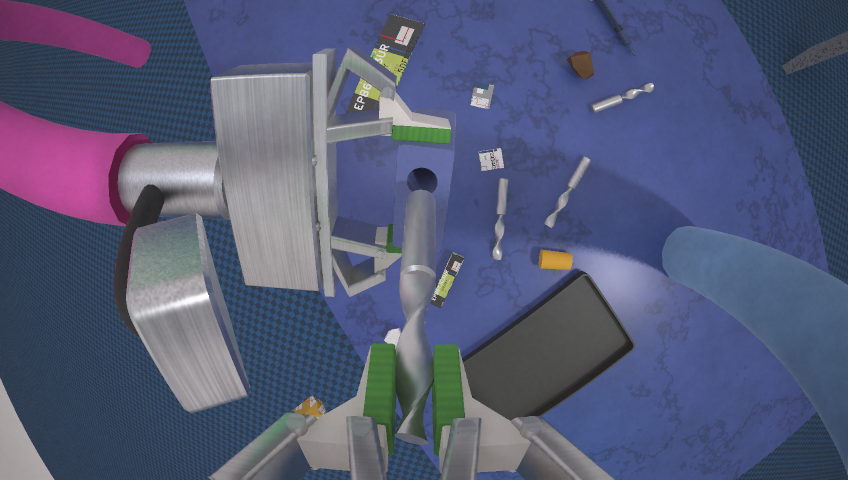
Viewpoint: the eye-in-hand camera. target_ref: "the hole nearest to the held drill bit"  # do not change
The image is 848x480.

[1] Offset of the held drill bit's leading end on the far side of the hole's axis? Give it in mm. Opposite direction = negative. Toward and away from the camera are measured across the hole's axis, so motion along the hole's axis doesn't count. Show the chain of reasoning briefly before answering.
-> Leading end at (421, 199), hole at (422, 181)
Gap along the axis ≈ 9.5 mm
Pushed straight in, it lands at (423, 189)
Its miss has a component of 7.5 px away from the camera
Scale that way ≈ 2.05 px/mm
Offset = 7.5 / 2.05 = 3.7 mm
So: 3.7
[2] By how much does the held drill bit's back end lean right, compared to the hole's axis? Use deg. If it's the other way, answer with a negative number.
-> 6
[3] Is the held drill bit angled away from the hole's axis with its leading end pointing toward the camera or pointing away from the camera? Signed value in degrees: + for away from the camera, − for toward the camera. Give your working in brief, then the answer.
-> Leading end at (421, 199)
50 mm back along its center line: (417, 293)
If it were straight, that would be at (405, 274)
The difference has a component of 17.9 px away from the camera
At about 2.4 px/mm, that's 17.9 / 2.4 = 7.5 mm
Its back end leans asin(7.5 / 50) = 9° that way, so its leading end points toward the camera
So: -9
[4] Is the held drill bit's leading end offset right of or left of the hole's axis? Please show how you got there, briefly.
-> Leading end at (421, 199), hole at (422, 181)
Gap along the axis ≈ 9.5 mm
Pushed straight in, it lands at (423, 189)
Its miss has a component of 2.7 px right
Scale that way ≈ 2.28 px/mm
Offset = 2.7 / 2.28 = 1.2 mm
So: right
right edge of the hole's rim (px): (437, 185)
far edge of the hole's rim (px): (419, 195)
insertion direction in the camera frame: [0.09, -0.55, 0.83]
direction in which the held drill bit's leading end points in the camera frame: [0.02, -0.68, 0.73]
